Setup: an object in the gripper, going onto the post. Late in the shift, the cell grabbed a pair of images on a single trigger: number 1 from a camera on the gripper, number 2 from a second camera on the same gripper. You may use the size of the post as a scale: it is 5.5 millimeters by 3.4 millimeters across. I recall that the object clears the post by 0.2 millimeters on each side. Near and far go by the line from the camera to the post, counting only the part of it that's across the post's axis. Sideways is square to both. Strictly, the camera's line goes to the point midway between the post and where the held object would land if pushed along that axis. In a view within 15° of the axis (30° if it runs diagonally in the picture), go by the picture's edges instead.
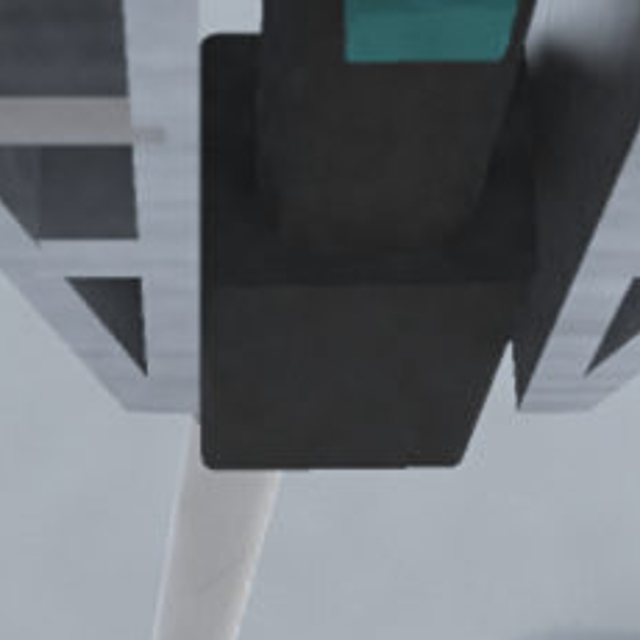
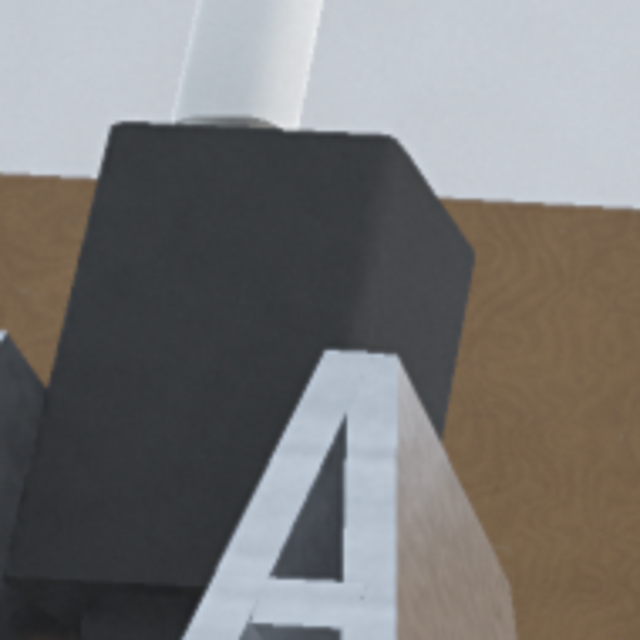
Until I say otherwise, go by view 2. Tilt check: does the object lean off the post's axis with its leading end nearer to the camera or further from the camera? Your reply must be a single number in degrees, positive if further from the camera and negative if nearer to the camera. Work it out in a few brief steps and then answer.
If it were straight, the object would be seen about 54° from end-on
It's seen about 63° from end-on
Its back end leans 63 - 54 = 9° further from the camera, so its leading end points nearer to the camera
Answer: -9
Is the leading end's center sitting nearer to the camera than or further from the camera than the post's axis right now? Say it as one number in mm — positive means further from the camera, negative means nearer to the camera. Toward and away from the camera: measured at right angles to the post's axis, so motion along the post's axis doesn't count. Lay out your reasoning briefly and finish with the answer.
View 2: leading end at [302, 188], post at [232, 140]
View 1: leading end at [329, 368], post at [244, 407]
Let g be the gap along the axis, d the offset away from view 2's camera, and s the offset to the right in view 2
s ≈ 3.3 mm
In view 2 it looks 1.3 mm out along the axis: 0.8 g + 0.59 d - 0.01 s = 1.3
In view 1 it looks 2.8 mm out along the axis: 0.49 g - 0.84 d - 0.23 s = 2.8
Solving: g = 3.3 mm, d = -2.3 mm
Answer: -2.3
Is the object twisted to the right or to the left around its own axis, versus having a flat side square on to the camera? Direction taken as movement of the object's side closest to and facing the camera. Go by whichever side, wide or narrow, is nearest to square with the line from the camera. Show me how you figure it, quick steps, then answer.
Across its leading end, its midline runs from [161, 181] to [442, 196]
Square to the camera, that would run from [146, 147] to [449, 228]
So it's rolled about 27° to the left
Answer: left
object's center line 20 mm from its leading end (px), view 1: [362, 176]
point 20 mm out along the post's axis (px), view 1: [295, 174]
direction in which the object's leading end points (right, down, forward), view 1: [0.00, 0.23, 0.97]
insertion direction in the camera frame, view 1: [-0.08, 0.36, 0.93]
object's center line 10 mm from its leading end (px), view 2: [260, 385]
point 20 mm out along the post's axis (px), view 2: [156, 508]
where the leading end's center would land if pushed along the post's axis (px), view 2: [312, 131]
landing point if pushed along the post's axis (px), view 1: [319, 400]
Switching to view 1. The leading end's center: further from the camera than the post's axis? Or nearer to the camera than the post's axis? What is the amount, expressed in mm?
1.5 mm further
